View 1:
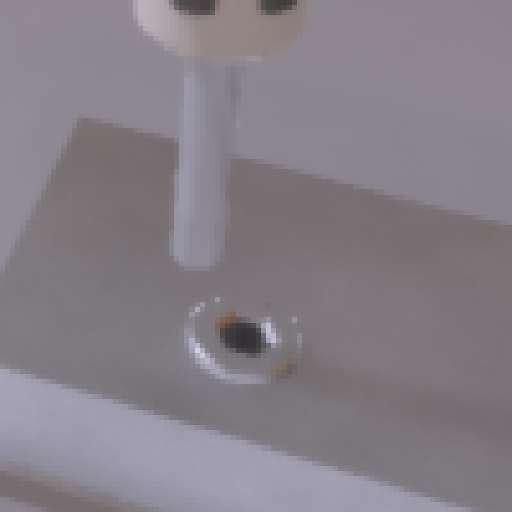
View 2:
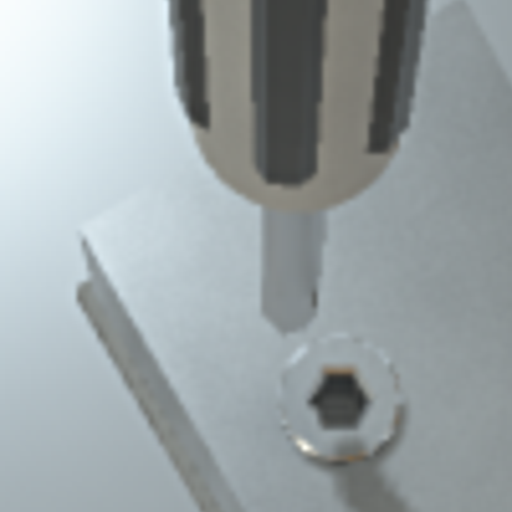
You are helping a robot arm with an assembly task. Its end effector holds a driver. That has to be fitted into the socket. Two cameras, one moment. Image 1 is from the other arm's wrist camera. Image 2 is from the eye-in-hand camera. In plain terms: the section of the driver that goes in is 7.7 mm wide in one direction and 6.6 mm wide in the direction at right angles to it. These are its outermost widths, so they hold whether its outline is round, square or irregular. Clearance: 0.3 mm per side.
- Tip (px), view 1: (196, 257)
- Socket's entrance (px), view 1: (245, 333)
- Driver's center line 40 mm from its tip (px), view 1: (217, 38)
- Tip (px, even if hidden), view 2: (290, 308)
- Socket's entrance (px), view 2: (340, 397)
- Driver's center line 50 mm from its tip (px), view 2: (298, 70)
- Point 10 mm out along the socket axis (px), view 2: (344, 371)
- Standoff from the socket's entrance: 16.3 mm
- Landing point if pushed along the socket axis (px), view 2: (286, 356)
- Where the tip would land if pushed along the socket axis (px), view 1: (184, 333)
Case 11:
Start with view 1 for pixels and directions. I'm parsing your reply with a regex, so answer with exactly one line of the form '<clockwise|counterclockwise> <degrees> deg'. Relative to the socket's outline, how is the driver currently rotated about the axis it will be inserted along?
counterclockwise 14 deg
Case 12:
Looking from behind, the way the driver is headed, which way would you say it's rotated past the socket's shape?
Counterclockwise.
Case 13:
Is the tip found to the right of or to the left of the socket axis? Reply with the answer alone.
Left
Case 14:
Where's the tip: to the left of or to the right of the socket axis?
Left
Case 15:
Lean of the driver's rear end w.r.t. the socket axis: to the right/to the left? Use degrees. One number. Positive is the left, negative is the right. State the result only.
+3
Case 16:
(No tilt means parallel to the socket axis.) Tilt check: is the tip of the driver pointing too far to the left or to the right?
right
